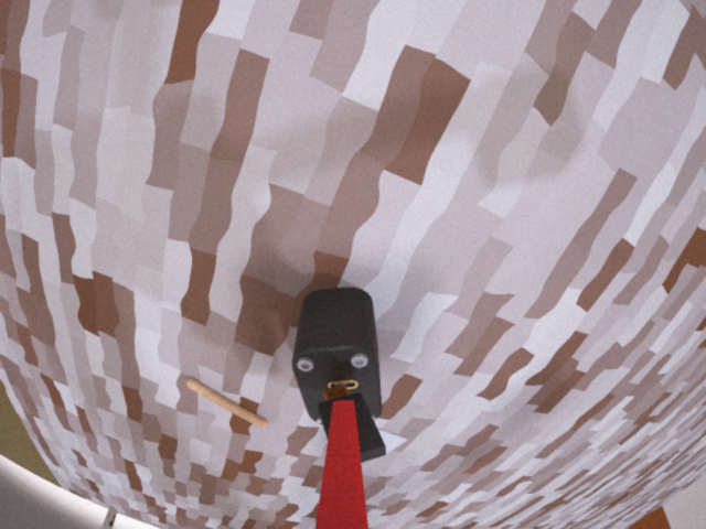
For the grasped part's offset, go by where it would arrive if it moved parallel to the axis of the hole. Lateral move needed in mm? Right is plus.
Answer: 3.0 mm
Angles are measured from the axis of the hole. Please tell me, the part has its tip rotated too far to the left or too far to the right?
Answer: Too far to the left.
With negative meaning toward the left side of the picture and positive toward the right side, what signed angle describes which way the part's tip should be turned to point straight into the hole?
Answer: +16.6°
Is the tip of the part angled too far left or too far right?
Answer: Too far left
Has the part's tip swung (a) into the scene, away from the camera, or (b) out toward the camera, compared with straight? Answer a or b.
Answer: a
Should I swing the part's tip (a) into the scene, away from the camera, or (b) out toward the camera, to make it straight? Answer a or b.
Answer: b
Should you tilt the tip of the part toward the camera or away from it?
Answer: toward
